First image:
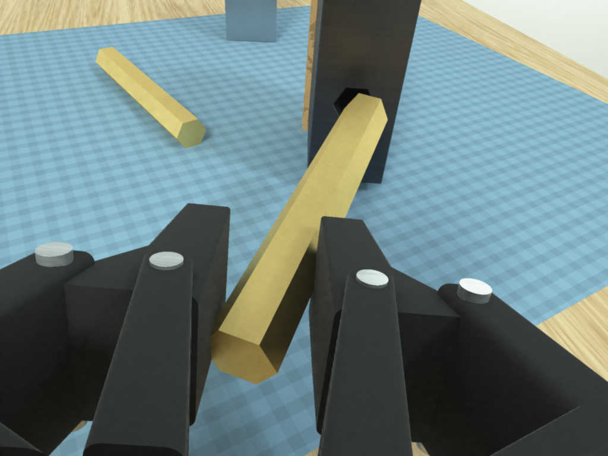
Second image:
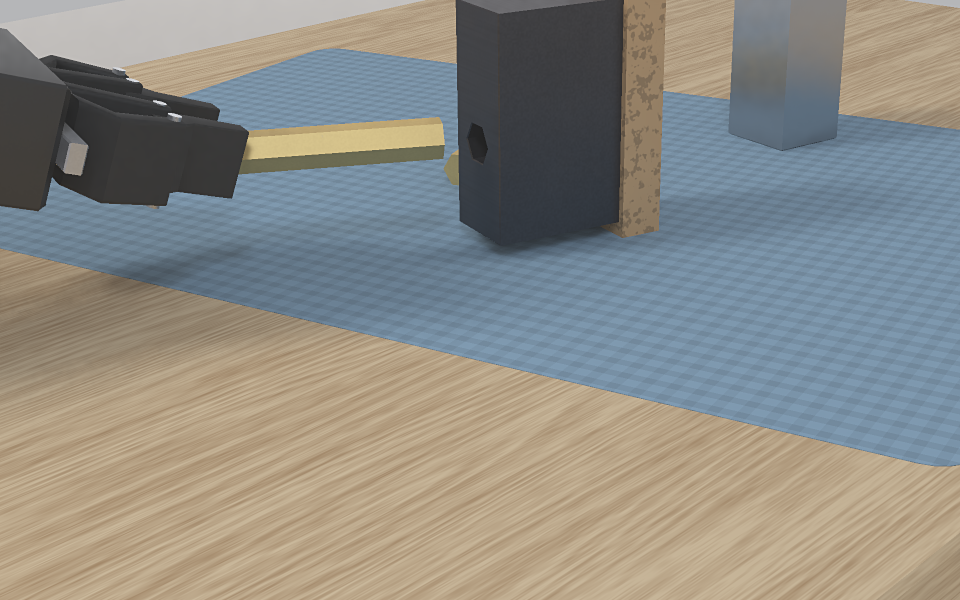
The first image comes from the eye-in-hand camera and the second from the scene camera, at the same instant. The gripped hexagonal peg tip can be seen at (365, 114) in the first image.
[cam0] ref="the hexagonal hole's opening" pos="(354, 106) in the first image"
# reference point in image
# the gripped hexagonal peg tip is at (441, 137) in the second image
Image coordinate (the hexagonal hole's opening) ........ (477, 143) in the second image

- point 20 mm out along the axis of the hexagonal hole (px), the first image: (358, 133)
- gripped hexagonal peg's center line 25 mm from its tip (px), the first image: (346, 150)
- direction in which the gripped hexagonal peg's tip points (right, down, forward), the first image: [0.32, -0.61, 0.72]
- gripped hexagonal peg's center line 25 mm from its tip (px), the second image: (370, 143)
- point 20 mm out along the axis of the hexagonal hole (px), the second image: (427, 152)
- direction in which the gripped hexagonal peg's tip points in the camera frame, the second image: [0.98, -0.09, 0.16]
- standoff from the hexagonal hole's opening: 15 mm
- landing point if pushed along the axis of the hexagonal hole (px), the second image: (479, 131)
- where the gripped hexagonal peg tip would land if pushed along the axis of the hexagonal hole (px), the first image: (362, 93)

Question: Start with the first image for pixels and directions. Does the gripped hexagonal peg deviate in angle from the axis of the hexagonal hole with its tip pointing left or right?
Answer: right

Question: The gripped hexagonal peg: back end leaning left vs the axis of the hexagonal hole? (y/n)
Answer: yes

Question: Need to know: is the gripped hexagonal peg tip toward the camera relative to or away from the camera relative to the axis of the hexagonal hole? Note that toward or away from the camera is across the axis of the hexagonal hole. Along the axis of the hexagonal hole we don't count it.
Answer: toward

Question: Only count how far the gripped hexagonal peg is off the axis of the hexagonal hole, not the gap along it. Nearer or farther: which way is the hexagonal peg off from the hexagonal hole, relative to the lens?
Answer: Nearer

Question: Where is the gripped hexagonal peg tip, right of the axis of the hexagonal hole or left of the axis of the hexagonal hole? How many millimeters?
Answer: right, 4 mm

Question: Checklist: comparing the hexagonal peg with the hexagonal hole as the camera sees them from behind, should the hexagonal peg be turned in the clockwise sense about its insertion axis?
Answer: No

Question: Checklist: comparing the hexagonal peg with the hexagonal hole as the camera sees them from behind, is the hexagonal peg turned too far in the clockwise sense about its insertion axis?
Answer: Yes

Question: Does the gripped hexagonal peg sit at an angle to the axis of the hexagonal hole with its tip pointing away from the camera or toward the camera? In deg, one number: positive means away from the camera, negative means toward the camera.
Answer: 5
